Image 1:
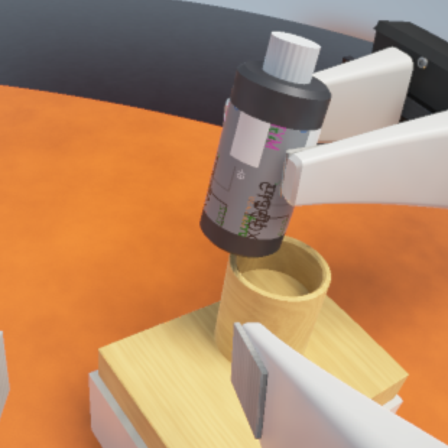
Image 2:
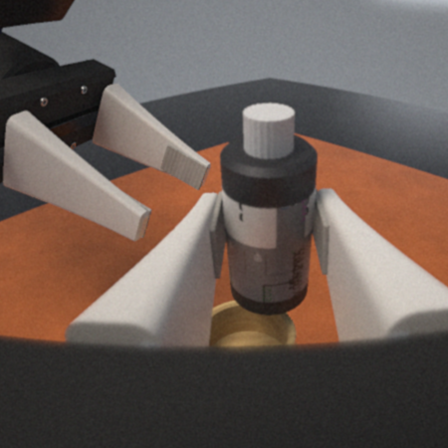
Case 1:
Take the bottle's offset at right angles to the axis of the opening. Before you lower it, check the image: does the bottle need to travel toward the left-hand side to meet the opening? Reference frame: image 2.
Yes
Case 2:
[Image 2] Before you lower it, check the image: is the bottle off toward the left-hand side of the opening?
No
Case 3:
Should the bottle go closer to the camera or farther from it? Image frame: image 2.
Closer
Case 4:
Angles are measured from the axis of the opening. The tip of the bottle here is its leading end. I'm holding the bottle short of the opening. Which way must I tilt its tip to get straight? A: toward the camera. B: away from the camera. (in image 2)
A
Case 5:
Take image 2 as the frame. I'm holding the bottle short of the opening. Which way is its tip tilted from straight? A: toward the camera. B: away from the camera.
B
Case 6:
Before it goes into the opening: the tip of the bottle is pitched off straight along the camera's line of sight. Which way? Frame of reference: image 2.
Away from the lens
